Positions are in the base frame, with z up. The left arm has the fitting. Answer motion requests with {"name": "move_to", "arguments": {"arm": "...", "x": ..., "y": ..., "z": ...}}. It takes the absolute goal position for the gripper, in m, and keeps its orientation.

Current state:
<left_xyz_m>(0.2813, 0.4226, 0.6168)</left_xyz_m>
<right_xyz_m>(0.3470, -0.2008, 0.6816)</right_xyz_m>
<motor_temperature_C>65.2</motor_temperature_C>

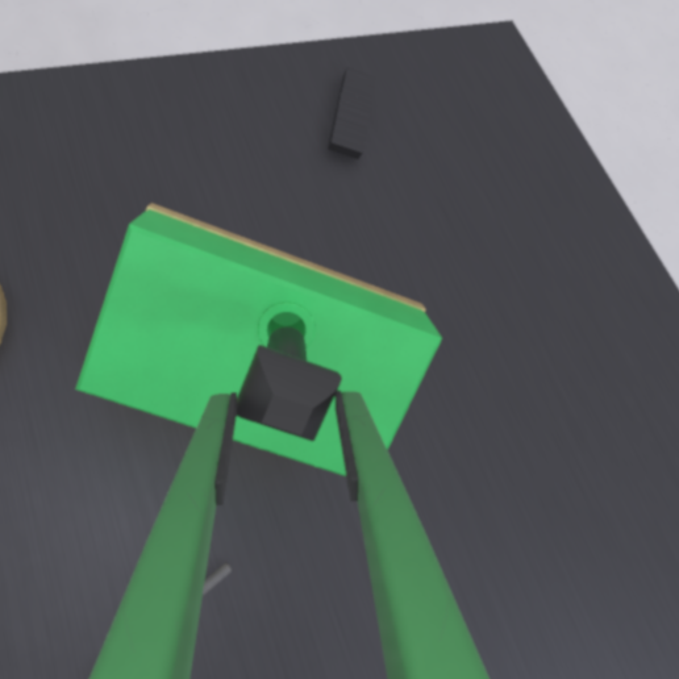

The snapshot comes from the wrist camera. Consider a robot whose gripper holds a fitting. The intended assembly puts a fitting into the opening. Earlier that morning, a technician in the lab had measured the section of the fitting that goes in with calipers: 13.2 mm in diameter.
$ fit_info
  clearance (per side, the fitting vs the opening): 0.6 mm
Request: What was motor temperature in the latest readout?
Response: 65.2 C
